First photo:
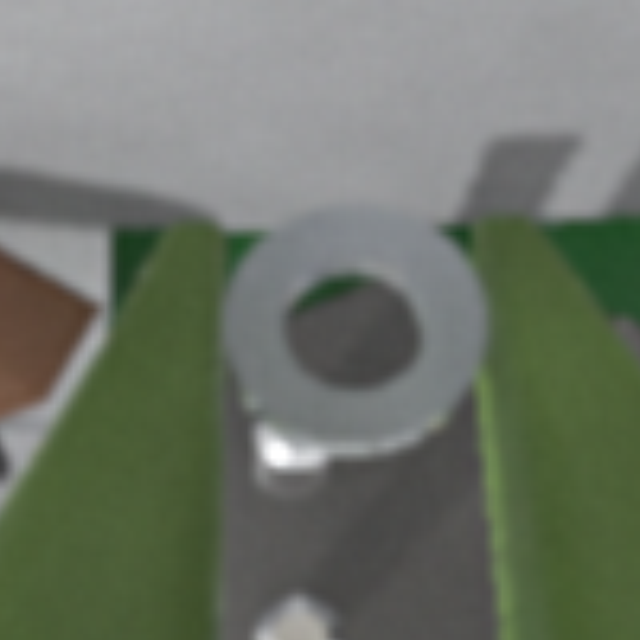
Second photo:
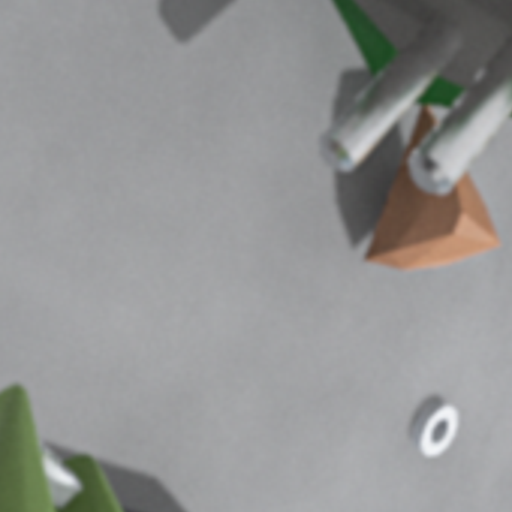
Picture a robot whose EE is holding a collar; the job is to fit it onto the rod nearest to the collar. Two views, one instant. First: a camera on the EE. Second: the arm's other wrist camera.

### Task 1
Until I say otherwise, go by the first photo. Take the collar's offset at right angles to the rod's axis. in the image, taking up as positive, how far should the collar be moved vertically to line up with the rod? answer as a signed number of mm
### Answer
+3.9 mm
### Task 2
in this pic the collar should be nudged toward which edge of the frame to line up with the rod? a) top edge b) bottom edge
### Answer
a
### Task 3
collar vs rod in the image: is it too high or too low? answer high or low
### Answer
low
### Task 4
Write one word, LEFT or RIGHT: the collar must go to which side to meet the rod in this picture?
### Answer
LEFT
